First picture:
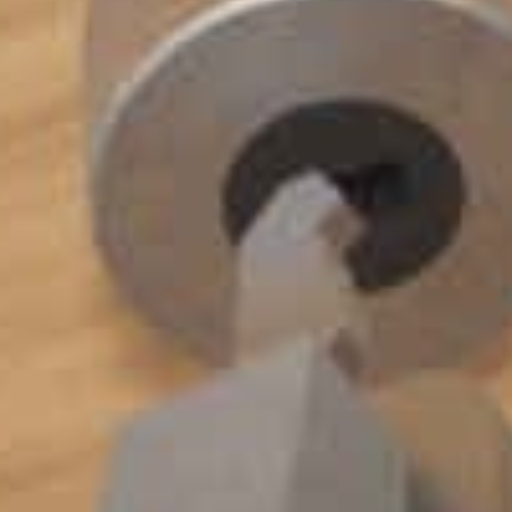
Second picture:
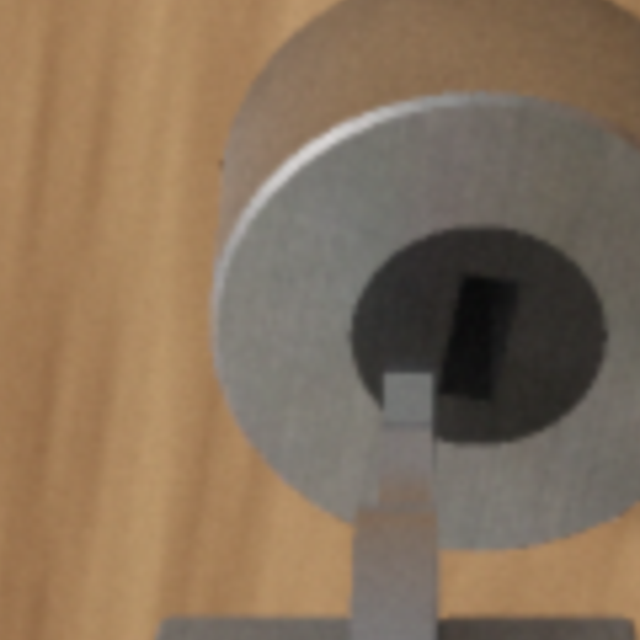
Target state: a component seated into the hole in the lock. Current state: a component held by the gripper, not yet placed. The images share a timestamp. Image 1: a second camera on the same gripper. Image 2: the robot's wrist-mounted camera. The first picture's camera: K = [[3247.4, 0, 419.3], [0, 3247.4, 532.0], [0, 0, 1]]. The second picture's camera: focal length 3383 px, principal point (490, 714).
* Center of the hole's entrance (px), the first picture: (343, 200)
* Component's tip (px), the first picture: (310, 194)
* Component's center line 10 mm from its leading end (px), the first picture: (305, 325)
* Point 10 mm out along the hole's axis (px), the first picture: (359, 322)
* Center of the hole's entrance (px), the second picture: (478, 338)
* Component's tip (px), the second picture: (409, 377)
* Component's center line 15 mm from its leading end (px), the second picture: (403, 587)
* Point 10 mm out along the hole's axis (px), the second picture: (482, 454)
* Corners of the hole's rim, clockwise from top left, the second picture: (462, 272), (521, 281), (494, 401), (436, 393)
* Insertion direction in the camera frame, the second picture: [-0.02, -0.62, 0.79]
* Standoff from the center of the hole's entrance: 3.1 mm
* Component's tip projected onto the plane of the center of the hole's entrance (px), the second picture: (409, 341)
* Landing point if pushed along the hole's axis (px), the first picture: (306, 157)
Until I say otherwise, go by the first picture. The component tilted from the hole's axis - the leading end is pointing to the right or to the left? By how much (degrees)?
Right, 5°
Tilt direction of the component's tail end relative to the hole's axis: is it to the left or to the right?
Left
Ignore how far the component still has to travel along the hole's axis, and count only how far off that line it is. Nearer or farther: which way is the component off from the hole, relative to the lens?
Nearer
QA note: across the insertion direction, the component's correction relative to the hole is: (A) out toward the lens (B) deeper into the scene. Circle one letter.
B
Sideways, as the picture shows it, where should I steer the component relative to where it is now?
Further right
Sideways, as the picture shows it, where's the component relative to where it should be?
Too far left
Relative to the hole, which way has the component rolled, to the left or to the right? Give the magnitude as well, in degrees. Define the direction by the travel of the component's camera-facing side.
Left, 11°
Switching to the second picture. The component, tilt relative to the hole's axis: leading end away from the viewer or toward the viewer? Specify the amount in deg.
Toward, 5°
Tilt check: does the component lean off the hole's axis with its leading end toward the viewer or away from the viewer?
Toward
